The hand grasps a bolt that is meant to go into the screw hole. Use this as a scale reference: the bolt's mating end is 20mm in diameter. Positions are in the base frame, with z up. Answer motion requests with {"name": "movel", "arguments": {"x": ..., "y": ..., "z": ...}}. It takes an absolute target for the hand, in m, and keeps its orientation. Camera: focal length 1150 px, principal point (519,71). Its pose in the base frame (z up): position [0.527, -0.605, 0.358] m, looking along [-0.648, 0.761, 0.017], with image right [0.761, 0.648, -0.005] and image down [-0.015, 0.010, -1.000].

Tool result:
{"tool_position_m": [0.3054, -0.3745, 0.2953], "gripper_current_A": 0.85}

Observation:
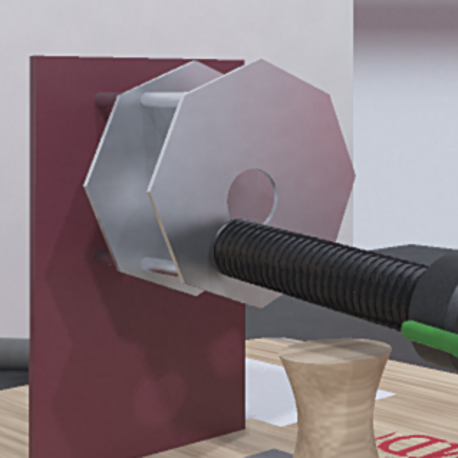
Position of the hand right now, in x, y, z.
[0.3054, -0.3745, 0.2953]
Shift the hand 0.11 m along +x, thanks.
{"name": "movel", "arguments": {"x": 0.4154, "y": -0.3745, "z": 0.2953}}
